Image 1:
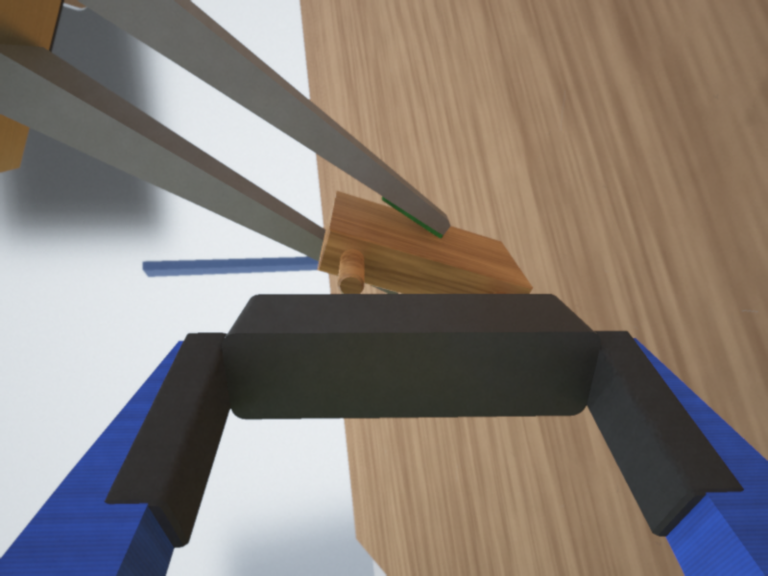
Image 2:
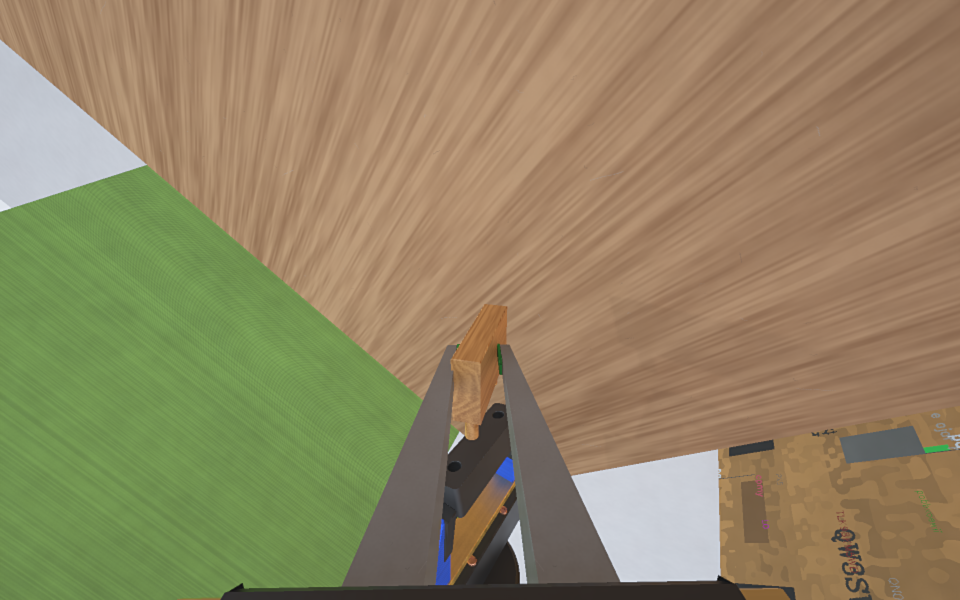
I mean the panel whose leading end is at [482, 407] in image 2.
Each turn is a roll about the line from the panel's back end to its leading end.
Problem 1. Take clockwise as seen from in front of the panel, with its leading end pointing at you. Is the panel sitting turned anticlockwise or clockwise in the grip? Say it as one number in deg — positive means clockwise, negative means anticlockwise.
-15.0

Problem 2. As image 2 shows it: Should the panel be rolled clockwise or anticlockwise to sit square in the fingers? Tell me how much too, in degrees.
Anticlockwise, 15.0°

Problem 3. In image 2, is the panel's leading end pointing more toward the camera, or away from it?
Away

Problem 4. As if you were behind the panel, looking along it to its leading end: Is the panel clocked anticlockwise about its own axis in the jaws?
No

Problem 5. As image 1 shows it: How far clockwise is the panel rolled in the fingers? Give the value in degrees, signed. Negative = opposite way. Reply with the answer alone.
-15.0
